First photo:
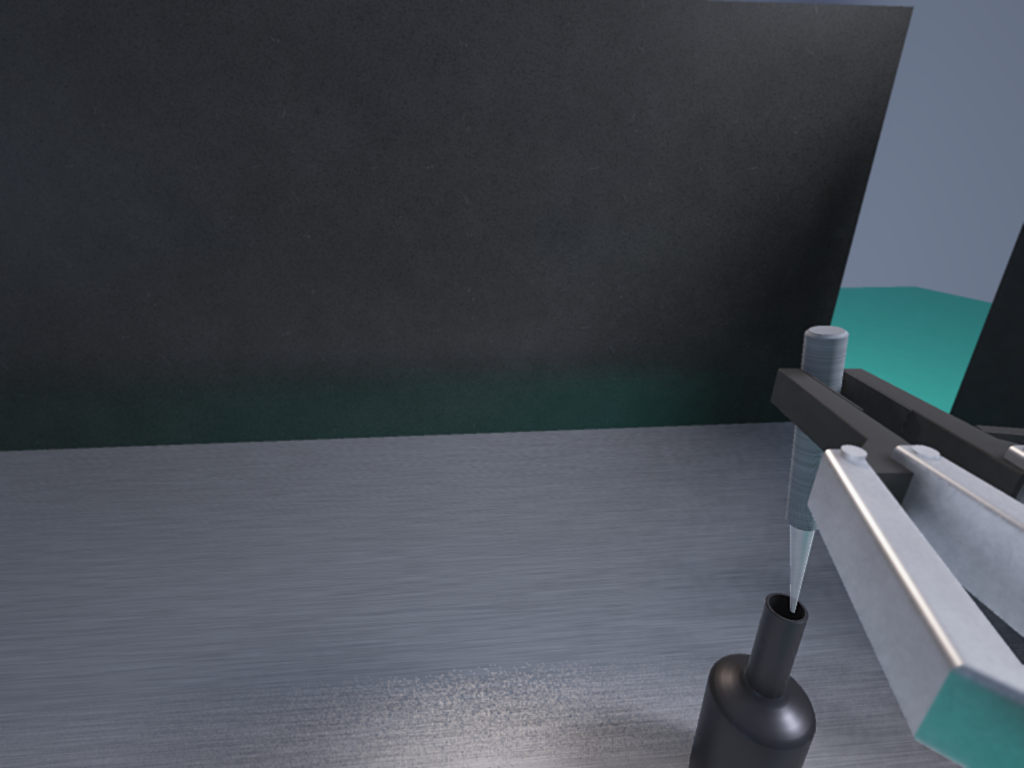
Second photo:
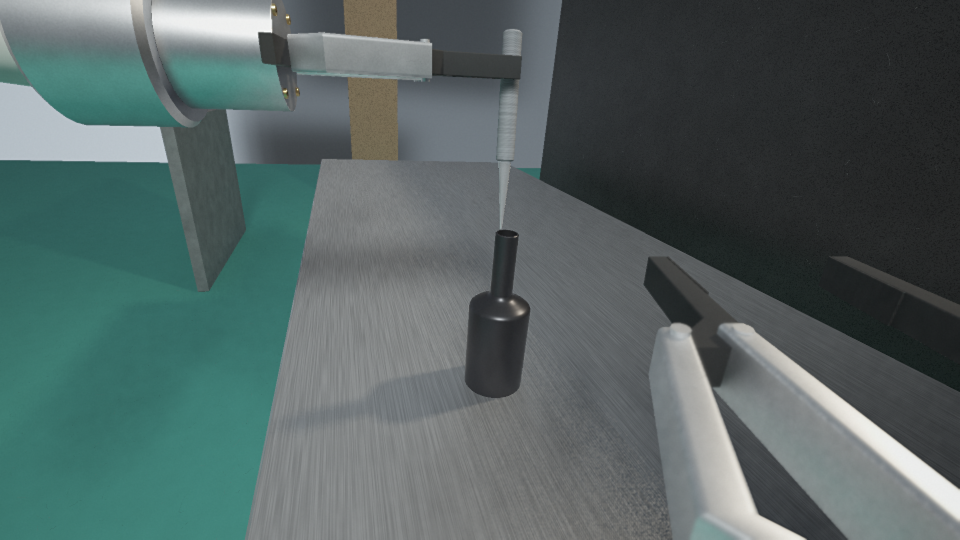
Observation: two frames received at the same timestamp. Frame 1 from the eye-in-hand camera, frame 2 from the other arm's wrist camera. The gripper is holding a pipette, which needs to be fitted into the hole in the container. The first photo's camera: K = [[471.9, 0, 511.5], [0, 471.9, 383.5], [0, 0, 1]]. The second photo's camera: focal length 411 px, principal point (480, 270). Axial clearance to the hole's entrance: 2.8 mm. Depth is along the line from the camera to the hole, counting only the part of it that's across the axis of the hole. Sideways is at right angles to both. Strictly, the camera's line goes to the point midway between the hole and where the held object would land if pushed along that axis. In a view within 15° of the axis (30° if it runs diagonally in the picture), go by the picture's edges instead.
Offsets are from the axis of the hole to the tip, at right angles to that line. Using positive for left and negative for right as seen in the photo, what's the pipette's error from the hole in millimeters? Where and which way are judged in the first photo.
-2.1 mm
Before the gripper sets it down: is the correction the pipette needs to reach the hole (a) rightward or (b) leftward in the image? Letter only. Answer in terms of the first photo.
b
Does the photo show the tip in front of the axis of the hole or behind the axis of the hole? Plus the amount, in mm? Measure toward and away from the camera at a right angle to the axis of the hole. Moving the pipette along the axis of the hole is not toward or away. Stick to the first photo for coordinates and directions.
In front, 4.0 mm
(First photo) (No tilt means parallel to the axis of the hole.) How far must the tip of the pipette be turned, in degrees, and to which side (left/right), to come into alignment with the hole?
6 degrees, left
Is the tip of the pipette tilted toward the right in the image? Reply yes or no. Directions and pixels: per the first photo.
yes
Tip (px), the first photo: (792, 610)
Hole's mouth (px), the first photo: (786, 607)
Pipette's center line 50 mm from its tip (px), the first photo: (805, 506)
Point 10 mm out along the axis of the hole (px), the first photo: (792, 588)
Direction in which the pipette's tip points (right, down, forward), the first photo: [0.13, 0.92, 0.37]
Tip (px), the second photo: (500, 228)
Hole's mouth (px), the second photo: (507, 233)
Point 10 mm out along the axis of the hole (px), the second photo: (508, 218)
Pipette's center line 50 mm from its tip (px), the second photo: (505, 149)
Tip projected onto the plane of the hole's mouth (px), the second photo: (500, 232)
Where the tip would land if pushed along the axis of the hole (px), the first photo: (790, 616)
